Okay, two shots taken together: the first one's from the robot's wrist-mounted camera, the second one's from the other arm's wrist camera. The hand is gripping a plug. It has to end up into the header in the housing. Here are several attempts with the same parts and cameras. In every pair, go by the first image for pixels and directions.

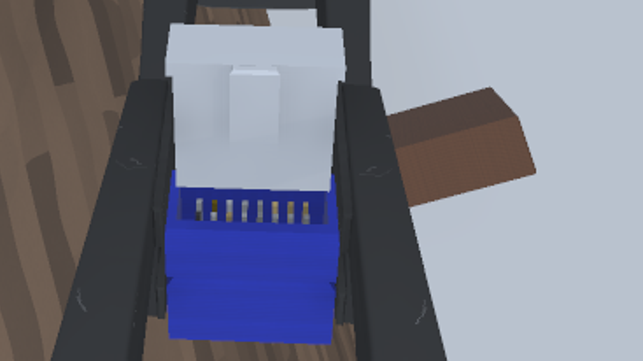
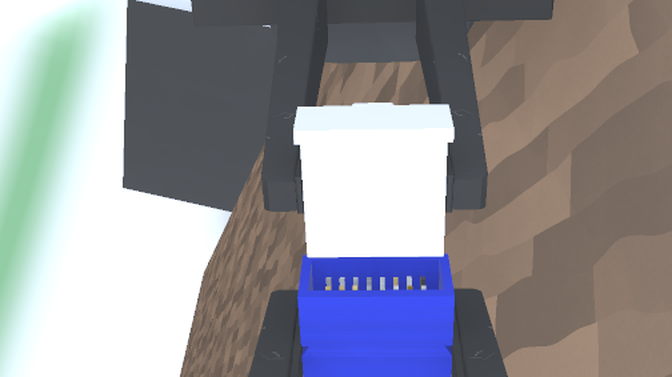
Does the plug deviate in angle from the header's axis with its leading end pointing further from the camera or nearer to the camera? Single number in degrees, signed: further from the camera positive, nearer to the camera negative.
0
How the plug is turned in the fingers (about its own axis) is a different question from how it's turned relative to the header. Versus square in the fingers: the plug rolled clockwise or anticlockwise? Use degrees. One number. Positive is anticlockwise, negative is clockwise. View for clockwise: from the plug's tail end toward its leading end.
0
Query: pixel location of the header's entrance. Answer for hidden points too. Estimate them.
(252, 200)
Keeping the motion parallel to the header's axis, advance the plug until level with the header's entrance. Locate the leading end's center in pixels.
(252, 200)
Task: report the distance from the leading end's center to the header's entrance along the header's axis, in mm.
5 mm

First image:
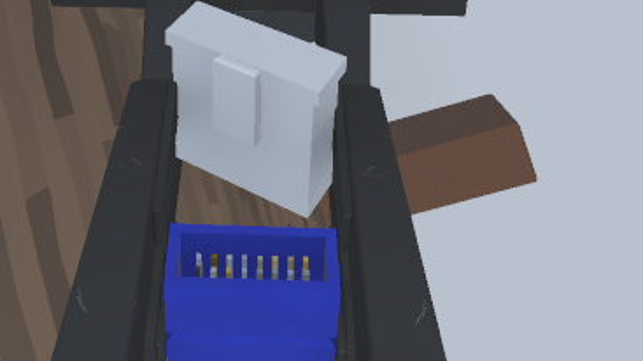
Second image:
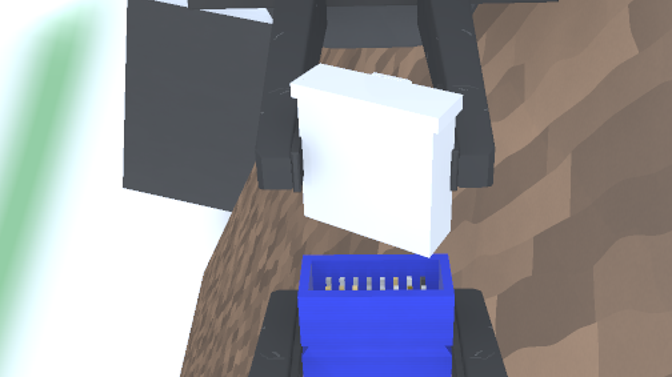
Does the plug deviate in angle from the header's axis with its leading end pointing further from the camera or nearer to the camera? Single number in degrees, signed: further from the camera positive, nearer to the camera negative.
-1
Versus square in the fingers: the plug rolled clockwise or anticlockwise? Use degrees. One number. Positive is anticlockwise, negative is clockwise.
-30
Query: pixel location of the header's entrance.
(252, 256)
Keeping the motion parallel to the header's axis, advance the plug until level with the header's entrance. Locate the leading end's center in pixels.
(251, 233)
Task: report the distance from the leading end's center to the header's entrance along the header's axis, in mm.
11 mm

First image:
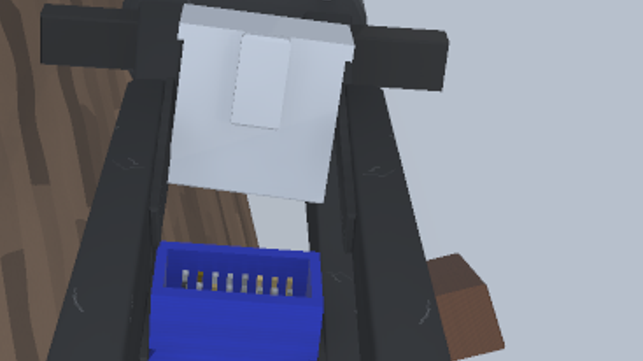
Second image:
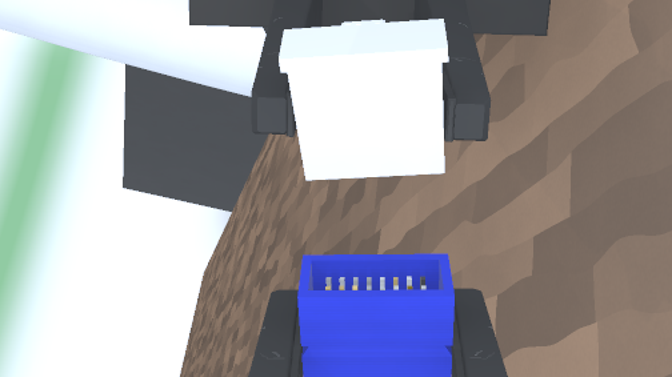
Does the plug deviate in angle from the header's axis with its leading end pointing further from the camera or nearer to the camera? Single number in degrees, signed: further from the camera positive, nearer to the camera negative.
-11
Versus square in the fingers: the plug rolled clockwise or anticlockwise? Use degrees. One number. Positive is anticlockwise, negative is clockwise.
0
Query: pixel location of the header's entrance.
(238, 272)
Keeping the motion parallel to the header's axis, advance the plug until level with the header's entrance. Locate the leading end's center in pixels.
(236, 289)
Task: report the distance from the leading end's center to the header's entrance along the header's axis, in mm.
17 mm

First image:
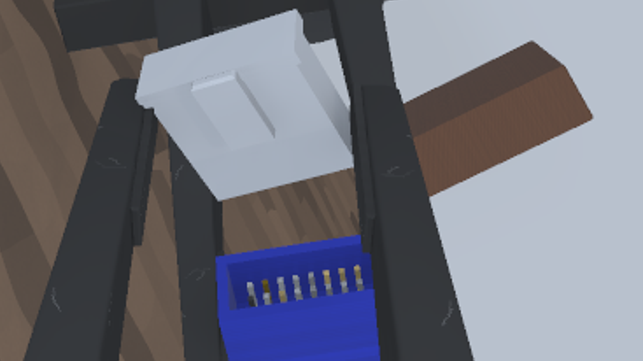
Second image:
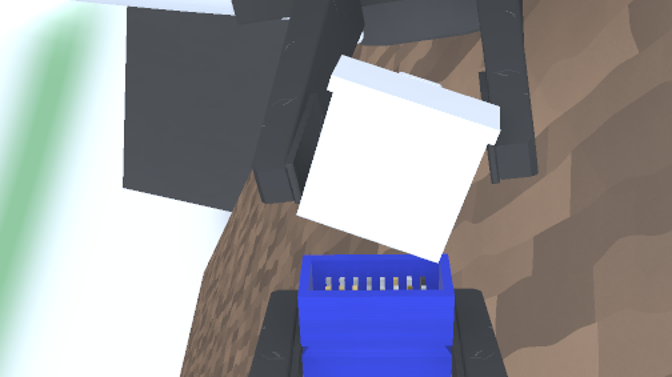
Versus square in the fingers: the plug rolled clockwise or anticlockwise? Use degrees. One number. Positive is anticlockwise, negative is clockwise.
-3
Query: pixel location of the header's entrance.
(302, 275)
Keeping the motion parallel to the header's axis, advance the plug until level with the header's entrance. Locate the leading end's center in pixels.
(301, 233)
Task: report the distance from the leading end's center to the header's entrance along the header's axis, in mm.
13 mm
